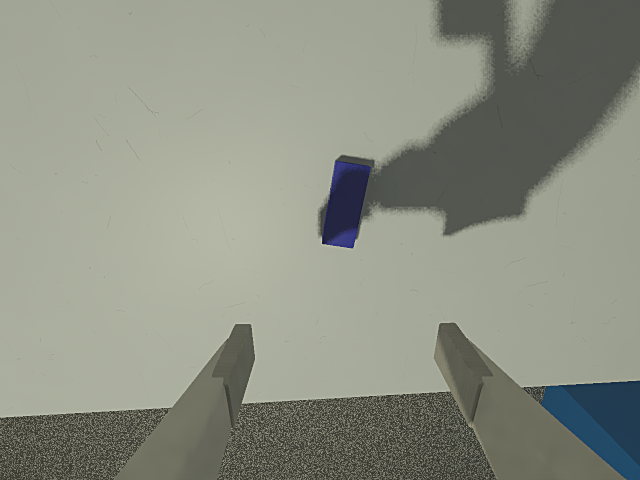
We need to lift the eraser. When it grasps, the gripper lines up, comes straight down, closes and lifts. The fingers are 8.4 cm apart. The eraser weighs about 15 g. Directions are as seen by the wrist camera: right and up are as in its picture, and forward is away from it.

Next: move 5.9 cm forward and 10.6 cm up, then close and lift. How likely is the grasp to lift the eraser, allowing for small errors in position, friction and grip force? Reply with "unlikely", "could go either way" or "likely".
could go either way
